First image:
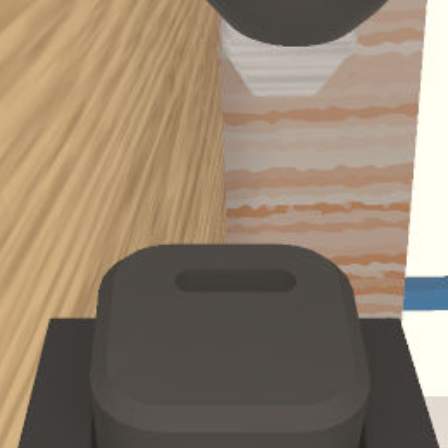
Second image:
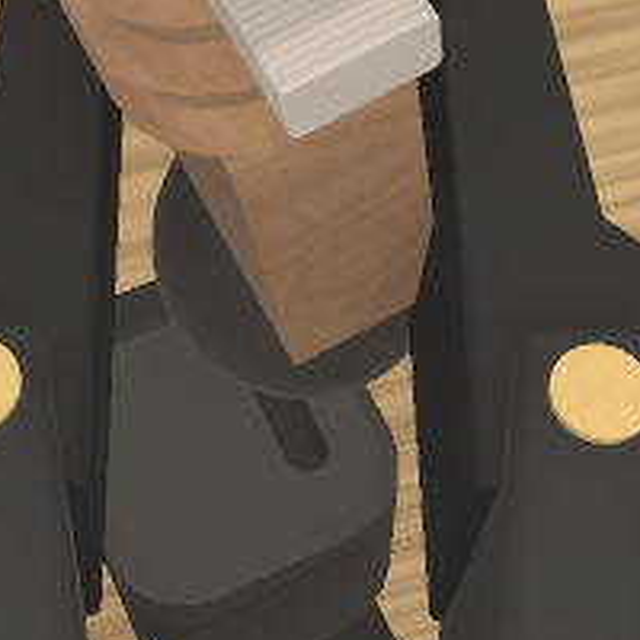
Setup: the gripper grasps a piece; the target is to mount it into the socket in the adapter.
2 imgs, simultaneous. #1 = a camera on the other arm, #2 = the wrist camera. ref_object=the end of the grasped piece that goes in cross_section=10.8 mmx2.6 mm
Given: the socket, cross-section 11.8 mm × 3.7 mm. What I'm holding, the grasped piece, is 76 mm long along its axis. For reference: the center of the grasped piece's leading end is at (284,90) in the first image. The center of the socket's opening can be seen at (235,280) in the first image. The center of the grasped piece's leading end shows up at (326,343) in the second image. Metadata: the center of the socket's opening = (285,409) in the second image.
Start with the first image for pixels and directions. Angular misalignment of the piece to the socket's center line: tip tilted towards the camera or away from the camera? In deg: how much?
away, 7°

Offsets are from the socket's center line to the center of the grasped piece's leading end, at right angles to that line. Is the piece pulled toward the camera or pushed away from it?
pushed

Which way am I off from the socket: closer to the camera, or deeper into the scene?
Deeper into the scene.

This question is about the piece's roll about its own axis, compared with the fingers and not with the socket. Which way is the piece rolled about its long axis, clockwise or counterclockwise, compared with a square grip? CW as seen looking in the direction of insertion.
counterclockwise

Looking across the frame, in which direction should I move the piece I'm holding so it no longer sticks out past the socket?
To the left.

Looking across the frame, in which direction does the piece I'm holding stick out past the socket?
To the right.

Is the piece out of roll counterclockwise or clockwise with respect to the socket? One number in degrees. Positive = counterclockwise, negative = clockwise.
+1
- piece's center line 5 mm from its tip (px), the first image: (289,34)
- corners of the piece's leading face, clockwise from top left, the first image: (250,86), (316,85), (318,95), (251,96)
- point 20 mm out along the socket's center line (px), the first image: (245,83)
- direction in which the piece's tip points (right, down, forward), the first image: [0.01, 0.58, 0.81]
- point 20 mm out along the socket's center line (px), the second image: (280,307)
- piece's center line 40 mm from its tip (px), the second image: (248,68)
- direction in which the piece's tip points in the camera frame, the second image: [0.18, 0.48, 0.86]
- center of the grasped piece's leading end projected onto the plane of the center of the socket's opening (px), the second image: (326,434)
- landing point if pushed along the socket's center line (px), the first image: (269,267)

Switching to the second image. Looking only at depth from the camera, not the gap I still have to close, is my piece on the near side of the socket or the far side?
It's on the near side.

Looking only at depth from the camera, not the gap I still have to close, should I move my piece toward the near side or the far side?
Toward the far side.

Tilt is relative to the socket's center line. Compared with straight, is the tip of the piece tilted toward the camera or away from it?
The tip is tilted 2° away from the camera.

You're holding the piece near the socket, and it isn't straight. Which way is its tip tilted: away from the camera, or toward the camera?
away

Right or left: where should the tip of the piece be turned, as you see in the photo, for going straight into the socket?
left

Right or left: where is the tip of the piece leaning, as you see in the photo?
right
